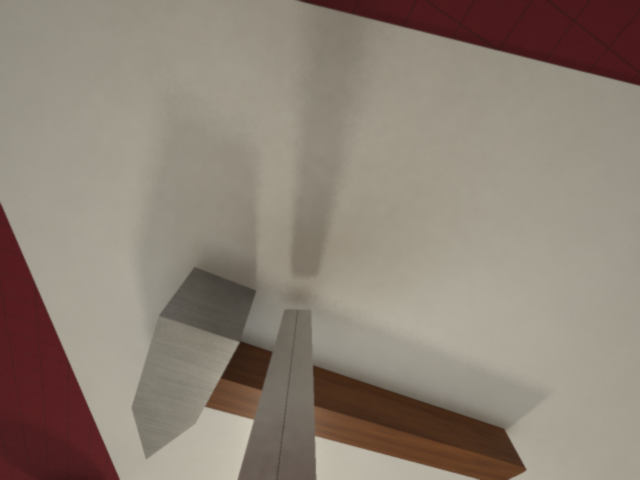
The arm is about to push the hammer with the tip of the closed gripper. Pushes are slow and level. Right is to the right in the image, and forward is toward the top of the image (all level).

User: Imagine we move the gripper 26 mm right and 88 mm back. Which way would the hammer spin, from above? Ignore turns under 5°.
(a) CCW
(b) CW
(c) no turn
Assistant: b

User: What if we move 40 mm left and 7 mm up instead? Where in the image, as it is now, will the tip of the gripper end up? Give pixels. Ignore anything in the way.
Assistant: (207, 326)

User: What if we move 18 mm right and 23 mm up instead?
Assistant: (341, 359)

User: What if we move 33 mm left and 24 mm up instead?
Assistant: (209, 361)
